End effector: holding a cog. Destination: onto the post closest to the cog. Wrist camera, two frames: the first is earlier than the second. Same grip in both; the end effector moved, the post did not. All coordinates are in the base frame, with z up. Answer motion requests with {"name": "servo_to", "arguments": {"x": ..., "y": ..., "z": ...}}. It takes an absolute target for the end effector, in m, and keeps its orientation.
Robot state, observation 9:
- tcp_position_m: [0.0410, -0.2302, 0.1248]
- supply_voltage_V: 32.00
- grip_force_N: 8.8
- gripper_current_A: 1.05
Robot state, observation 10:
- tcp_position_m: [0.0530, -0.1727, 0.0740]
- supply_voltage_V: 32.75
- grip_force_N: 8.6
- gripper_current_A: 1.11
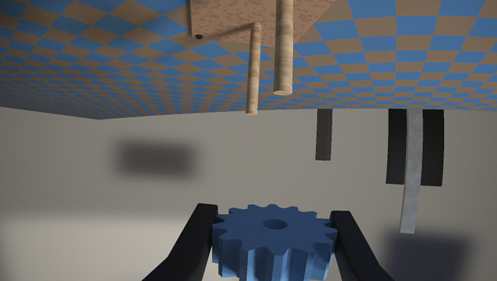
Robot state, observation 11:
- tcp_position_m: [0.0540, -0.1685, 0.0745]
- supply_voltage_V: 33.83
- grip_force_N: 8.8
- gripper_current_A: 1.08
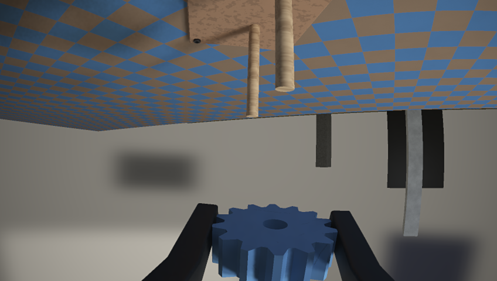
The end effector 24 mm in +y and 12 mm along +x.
{"name": "servo_to", "arguments": {"x": 0.0660, "y": -0.1445, "z": 0.0745}}
